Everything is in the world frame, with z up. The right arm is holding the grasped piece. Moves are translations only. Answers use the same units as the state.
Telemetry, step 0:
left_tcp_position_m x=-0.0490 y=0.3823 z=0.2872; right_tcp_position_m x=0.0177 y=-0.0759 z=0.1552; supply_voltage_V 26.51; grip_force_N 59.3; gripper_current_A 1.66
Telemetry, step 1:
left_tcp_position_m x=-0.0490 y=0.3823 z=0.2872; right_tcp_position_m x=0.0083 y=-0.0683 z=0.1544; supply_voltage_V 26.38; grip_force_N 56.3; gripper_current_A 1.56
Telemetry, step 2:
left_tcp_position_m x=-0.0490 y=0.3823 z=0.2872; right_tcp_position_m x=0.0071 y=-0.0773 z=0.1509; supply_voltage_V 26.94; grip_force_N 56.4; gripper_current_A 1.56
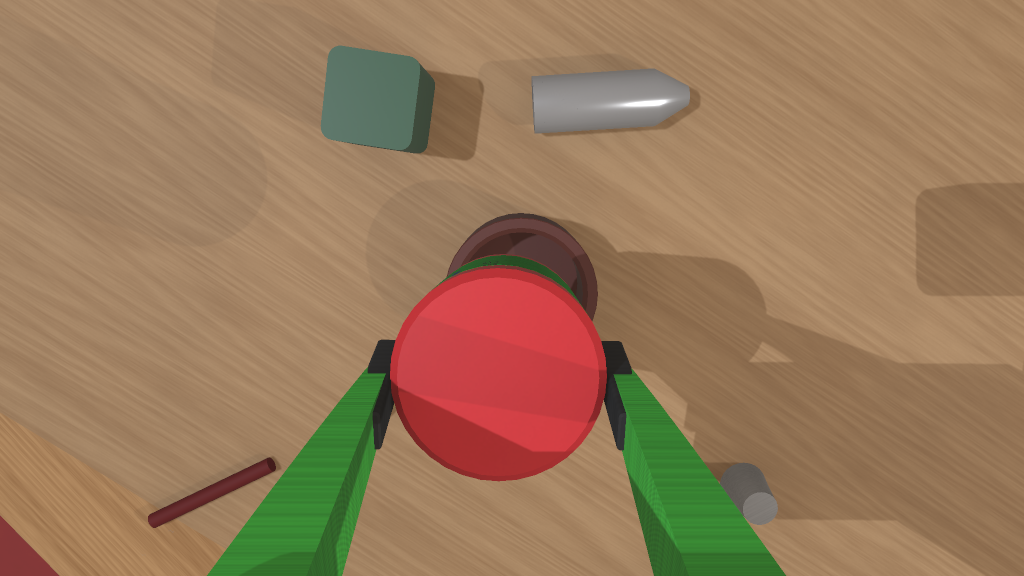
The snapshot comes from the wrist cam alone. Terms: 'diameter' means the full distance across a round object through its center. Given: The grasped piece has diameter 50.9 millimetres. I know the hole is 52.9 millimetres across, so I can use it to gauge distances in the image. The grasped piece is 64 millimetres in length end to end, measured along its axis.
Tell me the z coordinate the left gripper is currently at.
0.2872
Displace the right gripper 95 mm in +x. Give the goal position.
x=0.1021 y=-0.0773 z=0.1509
